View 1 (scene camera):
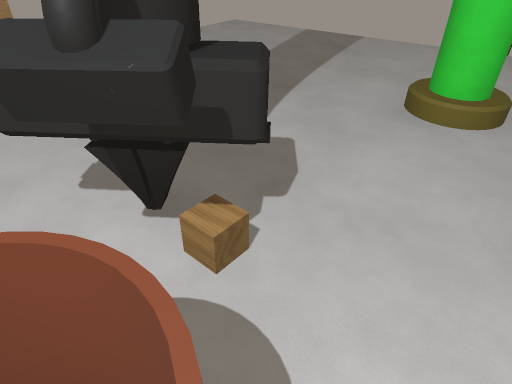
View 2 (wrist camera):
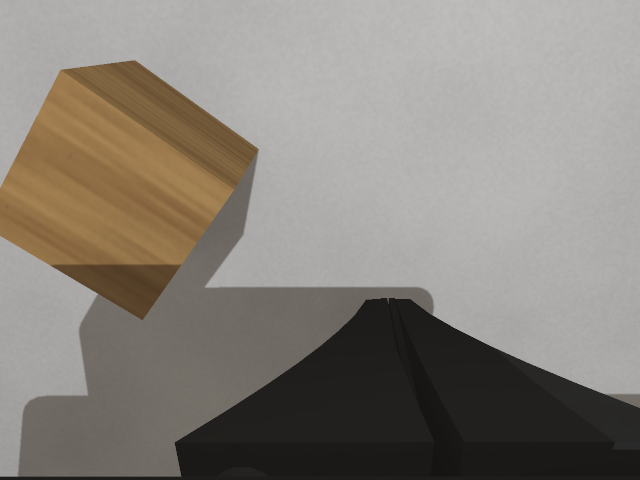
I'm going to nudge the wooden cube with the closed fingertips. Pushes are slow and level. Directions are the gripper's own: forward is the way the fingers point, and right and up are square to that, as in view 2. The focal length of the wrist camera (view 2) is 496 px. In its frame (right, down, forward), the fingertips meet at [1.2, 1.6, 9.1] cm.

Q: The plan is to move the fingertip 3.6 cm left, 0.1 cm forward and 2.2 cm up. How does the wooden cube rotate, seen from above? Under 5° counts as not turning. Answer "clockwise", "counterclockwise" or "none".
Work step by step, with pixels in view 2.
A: The push goes from [386, 328] to [175, 219].
In view 2, it goes mostly left.
The center of mass is at [138, 182]. Projected to the push's height, it's at [152, 171].
The push's line passes below the center of mass.
Pushing left, below the center of mass, turns it clockwise.
Answer: clockwise

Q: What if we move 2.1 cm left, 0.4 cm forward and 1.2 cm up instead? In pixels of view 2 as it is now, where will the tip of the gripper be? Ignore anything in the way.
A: [270, 260]

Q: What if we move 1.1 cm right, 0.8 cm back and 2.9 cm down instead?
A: [442, 474]
